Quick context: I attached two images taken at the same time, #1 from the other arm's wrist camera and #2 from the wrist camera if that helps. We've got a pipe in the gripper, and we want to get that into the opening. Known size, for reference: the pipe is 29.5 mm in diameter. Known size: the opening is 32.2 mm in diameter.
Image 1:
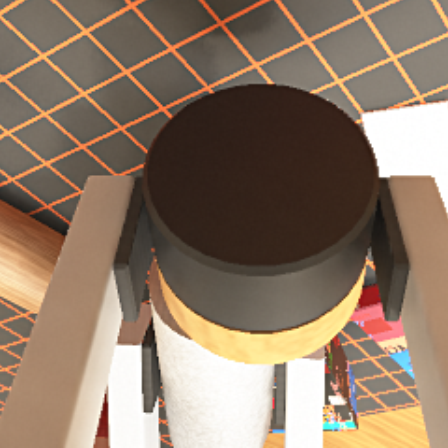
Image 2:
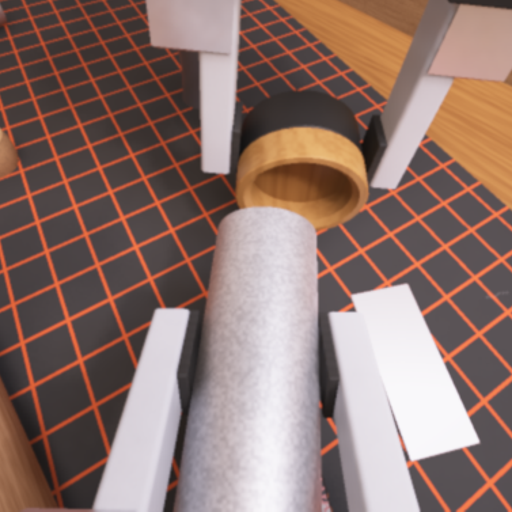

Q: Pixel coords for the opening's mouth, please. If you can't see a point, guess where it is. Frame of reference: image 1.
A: (261, 254)

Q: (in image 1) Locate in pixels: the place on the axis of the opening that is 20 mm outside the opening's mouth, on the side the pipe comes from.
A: (262, 306)

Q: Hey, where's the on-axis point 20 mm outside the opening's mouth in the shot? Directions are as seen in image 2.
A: (302, 257)

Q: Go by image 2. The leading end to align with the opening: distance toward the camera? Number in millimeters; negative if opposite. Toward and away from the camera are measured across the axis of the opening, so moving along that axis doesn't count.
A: 2

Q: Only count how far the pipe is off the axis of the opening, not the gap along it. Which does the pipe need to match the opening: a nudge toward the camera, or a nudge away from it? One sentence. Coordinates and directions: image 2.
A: It needs a nudge toward the camera.

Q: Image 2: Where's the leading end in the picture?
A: (266, 235)

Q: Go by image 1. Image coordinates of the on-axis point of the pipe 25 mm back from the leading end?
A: (217, 332)

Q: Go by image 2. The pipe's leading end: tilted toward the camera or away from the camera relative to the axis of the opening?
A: Away

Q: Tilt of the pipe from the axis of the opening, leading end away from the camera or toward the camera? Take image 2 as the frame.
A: Away

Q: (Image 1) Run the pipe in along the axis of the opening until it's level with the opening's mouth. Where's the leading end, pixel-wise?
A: (213, 240)

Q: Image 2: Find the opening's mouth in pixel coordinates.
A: (300, 199)

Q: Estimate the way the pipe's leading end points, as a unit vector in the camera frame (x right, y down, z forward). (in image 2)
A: [0.08, -0.78, 0.62]

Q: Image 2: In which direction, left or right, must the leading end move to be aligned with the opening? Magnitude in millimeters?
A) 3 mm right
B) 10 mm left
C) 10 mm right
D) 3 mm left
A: C

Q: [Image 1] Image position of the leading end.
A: (216, 272)

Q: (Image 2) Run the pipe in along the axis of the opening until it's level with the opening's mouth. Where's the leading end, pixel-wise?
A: (267, 202)

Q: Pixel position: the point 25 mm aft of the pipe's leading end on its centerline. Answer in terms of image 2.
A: (261, 317)

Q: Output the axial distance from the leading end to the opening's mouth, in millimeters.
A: 12 mm
